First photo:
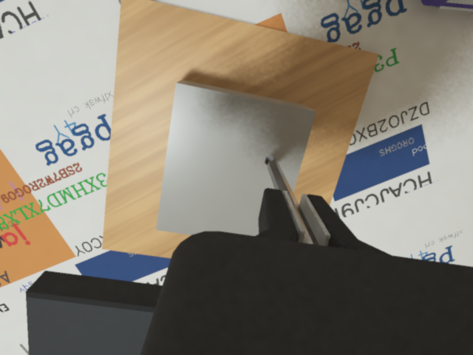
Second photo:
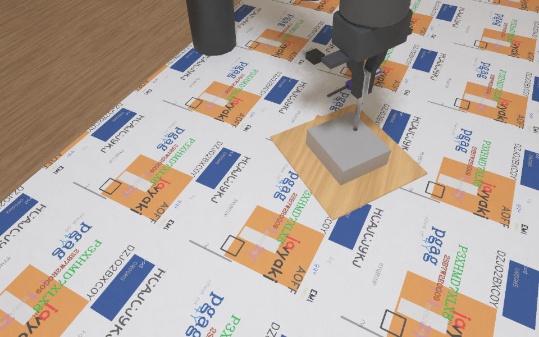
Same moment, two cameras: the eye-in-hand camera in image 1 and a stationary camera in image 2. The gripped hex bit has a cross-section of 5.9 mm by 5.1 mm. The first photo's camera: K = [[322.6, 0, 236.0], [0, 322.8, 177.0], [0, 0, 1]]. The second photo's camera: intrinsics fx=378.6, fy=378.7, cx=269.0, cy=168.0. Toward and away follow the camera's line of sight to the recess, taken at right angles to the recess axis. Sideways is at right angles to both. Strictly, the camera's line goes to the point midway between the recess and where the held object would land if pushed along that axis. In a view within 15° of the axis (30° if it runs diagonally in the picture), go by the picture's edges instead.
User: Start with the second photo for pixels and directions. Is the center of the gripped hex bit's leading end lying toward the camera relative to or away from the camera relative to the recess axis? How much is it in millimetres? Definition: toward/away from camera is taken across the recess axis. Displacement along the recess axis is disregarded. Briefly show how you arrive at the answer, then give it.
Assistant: The second photo: tip at [356, 124], recess at [355, 129]
The first photo: tip at [272, 165], recess at [270, 161]
Let g be the gap along the axis, d the offset away from the second photo's camera, and s the offset to the right in the second photo
s ≈ -0.1 mm
In the second photo it looks 5.4 mm out along the axis: 0.73 g + 0.68 d = 5.4
In the first photo it looks -0.1 mm across the axis (right is positive): 1.0 d + 0.07 s = -0.1
Solving: g = 7.5 mm, d = -0.1 mm
Answer: 0.1 mm toward

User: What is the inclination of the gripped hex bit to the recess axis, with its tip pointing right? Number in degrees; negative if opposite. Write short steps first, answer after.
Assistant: Tip at [356, 124]
50 mm back along its center line: [360, 92]
If it were straight, that would be at [363, 92]
The difference has a component of 2.3 px left
At about 0.91 px/mm, that's 2.3 / 0.91 = 2.5 mm
Its tail end leans asin(2.5 / 50) = 3° that way, so its tip points right
Answer: 3

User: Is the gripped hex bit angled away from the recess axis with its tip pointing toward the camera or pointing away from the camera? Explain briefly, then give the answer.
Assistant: Tip at [356, 124]
50 mm back along its center line: [360, 92]
If it were straight, that would be at [363, 92]
The difference has a component of 0.8 px toward the camera
At about 0.56 px/mm, that's 0.8 / 0.56 = 1.4 mm
Its tail end leans asin(1.4 / 50) = 2° that way, so its tip points away from the camera
Answer: away
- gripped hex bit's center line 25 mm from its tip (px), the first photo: [280, 182]
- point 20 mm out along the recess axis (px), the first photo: [277, 174]
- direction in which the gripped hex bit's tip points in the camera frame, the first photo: [-0.01, -0.32, 0.95]
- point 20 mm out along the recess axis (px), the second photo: [357, 117]
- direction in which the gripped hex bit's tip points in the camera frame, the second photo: [0.07, 0.63, 0.77]
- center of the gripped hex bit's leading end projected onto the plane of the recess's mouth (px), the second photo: [355, 129]
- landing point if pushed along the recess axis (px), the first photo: [270, 160]
